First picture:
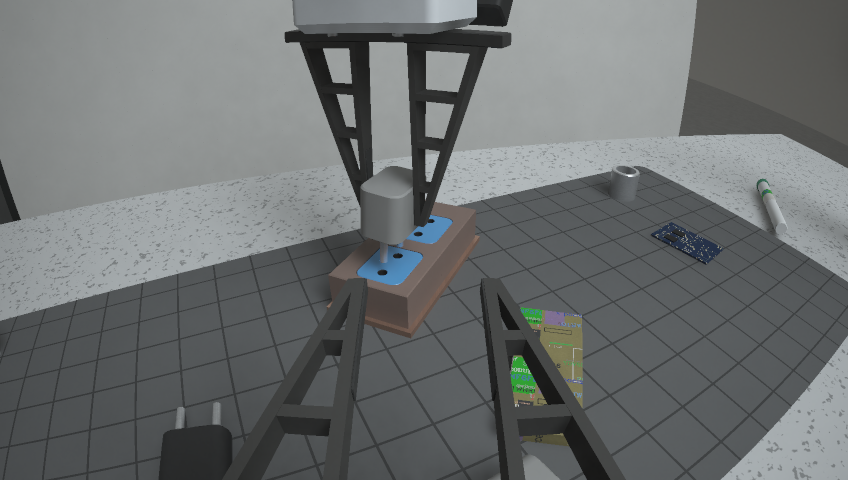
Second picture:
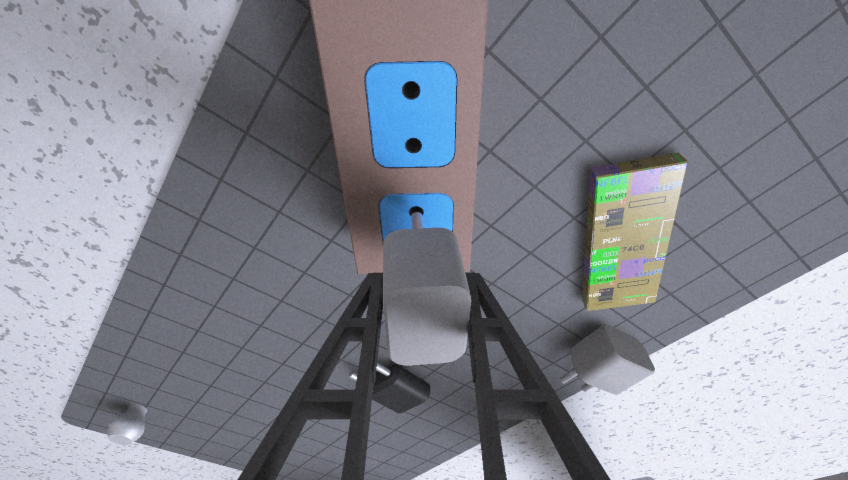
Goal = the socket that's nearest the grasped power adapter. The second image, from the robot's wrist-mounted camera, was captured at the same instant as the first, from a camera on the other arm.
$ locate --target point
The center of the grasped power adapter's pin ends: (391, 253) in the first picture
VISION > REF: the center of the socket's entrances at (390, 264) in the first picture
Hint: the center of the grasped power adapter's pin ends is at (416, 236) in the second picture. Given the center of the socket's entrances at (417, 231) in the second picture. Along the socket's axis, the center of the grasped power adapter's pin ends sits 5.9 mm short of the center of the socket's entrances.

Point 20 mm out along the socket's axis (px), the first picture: (388, 234)
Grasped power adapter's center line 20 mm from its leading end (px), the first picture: (392, 223)
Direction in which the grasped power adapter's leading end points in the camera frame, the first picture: [-0.06, 0.84, 0.54]
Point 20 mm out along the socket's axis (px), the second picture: (416, 264)
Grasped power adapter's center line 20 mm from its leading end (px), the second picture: (420, 270)
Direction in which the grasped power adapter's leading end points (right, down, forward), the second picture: [-0.08, -0.62, 0.78]
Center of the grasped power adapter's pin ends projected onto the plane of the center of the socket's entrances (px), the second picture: (417, 227)
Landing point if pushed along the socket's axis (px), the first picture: (392, 262)

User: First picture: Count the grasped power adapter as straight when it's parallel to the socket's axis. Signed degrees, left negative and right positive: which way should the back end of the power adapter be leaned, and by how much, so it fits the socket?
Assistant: -4°

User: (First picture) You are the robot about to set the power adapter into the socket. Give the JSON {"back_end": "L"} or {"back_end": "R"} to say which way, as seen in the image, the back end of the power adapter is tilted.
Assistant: {"back_end": "R"}

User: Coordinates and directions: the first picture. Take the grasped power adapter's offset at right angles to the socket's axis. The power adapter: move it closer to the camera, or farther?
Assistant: Closer

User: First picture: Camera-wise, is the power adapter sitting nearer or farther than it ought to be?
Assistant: farther

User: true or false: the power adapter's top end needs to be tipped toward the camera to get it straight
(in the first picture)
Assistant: false

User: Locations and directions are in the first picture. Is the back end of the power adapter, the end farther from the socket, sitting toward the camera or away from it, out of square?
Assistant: Toward the camera

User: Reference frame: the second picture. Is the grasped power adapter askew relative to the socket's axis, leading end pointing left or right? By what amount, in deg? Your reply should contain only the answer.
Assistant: 5 deg left

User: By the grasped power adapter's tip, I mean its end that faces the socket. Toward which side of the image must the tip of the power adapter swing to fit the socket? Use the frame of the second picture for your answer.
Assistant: Right
